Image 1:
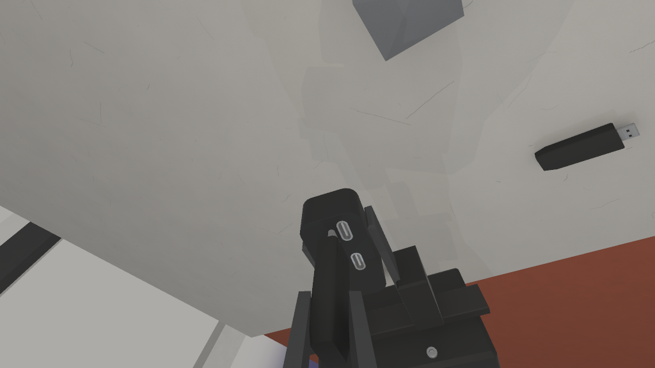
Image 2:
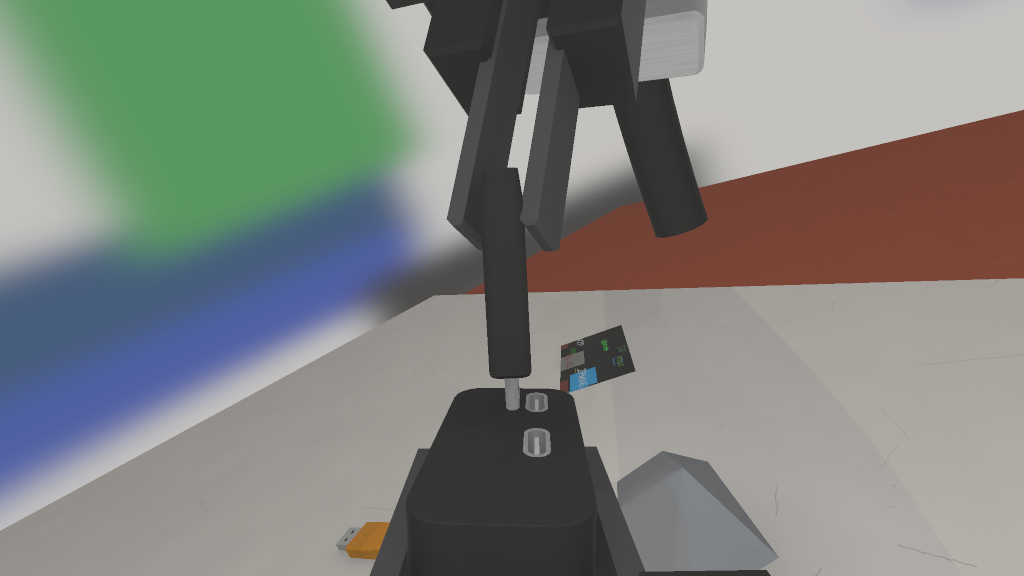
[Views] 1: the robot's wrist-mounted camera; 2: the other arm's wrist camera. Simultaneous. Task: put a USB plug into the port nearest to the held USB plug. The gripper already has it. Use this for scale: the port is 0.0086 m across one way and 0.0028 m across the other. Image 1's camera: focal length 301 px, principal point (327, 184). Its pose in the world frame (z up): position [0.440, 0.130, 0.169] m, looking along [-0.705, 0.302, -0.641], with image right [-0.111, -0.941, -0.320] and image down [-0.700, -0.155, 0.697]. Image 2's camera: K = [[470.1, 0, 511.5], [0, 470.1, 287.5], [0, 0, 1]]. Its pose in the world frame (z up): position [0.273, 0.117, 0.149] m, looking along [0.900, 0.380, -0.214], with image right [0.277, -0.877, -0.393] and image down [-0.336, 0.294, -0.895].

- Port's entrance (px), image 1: (344, 230)
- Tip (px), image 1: (334, 237)
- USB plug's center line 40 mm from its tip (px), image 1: (329, 342)
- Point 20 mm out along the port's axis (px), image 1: (347, 273)
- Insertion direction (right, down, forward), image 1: [0.00, -0.54, 0.84]
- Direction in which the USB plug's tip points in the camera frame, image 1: [0.05, -0.54, 0.84]
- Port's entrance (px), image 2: (536, 401)
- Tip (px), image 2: (513, 403)
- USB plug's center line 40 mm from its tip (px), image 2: (502, 191)
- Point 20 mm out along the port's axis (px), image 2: (536, 300)
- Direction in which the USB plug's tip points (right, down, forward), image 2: [0.05, 0.99, 0.11]
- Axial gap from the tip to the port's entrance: 0.3 mm
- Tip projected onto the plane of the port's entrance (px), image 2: (513, 404)
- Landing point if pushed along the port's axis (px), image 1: (334, 236)
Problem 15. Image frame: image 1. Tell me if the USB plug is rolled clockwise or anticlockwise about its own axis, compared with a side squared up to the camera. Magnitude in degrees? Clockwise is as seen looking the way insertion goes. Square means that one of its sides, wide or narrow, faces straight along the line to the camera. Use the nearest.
Anticlockwise, 23.1 degrees
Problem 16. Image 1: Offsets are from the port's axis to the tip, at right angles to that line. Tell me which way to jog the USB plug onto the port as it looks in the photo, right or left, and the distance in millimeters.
Right, 3.9 millimeters
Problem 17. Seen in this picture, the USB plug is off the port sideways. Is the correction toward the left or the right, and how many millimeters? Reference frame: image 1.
Toward the right, 3.9 mm
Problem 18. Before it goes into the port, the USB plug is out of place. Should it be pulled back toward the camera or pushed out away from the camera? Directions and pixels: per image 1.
Pulled back
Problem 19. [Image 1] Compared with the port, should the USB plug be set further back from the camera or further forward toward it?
Further forward
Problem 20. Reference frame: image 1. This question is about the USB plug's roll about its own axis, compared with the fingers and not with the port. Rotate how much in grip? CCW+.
-21.2°
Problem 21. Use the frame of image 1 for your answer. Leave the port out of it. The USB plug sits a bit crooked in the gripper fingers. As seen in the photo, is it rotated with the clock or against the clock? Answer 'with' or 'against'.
against
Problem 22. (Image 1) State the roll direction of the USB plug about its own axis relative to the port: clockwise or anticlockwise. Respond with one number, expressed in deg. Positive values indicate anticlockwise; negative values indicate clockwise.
1.6
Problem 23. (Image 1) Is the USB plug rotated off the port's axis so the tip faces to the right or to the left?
Right
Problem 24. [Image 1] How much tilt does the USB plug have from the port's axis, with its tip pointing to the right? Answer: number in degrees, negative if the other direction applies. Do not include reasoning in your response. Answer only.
2.7
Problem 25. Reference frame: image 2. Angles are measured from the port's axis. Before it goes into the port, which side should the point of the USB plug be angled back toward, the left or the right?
It should be angled back toward the left.
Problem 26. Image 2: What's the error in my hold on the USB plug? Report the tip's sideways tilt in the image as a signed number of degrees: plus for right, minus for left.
2.5°
